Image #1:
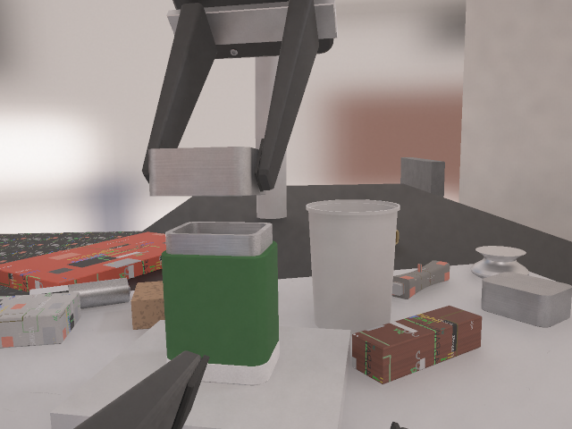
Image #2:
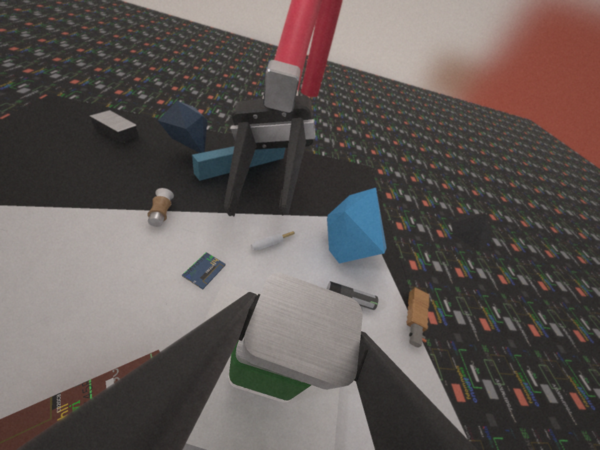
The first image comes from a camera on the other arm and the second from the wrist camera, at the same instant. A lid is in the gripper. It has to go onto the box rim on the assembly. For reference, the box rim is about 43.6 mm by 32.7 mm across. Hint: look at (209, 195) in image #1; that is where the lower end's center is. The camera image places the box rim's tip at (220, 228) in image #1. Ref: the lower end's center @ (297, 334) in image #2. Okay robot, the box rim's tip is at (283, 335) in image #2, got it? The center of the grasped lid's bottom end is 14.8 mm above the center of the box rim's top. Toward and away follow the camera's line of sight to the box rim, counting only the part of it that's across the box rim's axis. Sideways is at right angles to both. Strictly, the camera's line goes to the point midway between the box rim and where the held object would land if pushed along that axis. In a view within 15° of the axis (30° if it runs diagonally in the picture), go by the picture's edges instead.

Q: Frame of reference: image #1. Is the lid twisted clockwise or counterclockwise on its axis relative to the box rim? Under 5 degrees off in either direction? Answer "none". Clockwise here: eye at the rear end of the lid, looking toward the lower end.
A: none
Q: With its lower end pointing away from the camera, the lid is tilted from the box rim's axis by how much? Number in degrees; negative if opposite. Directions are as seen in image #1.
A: -5.4
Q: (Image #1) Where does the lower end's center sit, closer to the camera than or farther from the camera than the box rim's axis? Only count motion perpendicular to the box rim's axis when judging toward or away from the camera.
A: Farther
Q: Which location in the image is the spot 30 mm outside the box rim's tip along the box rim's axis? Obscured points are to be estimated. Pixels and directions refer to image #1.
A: (218, 162)
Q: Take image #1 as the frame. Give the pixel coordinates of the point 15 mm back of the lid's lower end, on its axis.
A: (209, 163)
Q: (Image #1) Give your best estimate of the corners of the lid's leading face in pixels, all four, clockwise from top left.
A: (143, 196), (178, 194), (269, 194), (247, 195)
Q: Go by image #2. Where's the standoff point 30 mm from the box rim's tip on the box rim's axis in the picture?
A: (295, 314)
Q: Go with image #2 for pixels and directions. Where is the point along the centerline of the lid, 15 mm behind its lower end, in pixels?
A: (305, 327)
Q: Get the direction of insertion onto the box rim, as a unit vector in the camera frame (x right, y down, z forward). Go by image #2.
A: [-0.23, 0.66, 0.72]
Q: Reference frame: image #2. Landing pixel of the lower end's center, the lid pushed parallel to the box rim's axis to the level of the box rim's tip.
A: (291, 343)
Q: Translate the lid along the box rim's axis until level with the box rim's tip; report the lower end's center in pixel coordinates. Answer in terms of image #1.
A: (211, 226)
